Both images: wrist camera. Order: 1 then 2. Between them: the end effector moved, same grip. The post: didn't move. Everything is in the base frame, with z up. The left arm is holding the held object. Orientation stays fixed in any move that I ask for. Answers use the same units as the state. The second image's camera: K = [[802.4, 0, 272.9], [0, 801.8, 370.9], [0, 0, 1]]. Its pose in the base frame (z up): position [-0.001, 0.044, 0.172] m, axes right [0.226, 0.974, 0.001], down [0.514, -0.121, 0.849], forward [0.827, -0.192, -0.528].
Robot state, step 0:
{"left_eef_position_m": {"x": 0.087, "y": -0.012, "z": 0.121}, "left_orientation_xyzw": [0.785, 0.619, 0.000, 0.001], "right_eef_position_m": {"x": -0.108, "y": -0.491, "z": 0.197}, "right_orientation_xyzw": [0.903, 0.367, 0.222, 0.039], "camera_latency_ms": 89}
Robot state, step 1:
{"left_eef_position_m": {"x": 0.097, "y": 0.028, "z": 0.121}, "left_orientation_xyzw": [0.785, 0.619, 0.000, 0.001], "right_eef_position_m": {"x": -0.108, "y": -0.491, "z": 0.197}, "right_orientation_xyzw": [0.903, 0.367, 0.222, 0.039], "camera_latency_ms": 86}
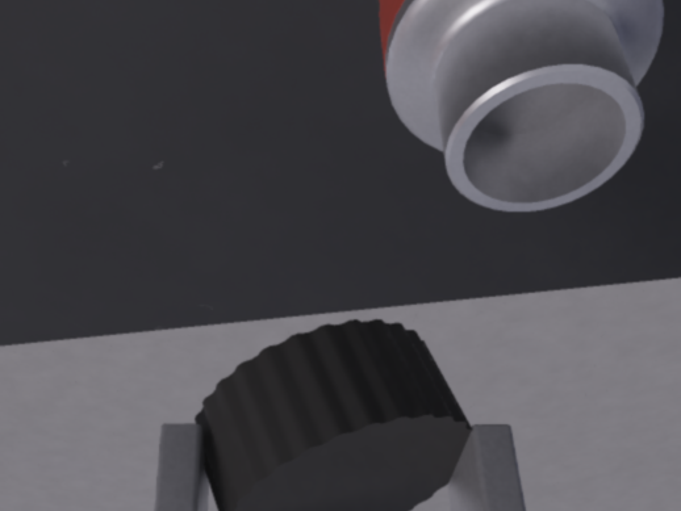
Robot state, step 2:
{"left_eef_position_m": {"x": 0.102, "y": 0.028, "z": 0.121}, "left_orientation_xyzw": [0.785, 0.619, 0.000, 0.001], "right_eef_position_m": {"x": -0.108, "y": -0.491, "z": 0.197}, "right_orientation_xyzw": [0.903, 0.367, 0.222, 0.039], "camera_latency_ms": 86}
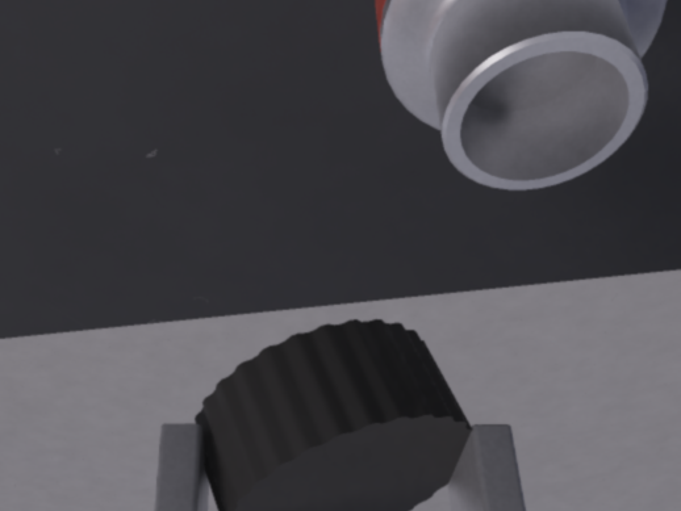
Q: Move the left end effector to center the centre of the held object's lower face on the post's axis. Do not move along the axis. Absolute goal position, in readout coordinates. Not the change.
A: {"x": 0.090, "y": 0.067, "z": 0.121}

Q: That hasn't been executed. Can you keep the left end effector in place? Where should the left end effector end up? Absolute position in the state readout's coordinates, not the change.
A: {"x": 0.102, "y": 0.028, "z": 0.121}
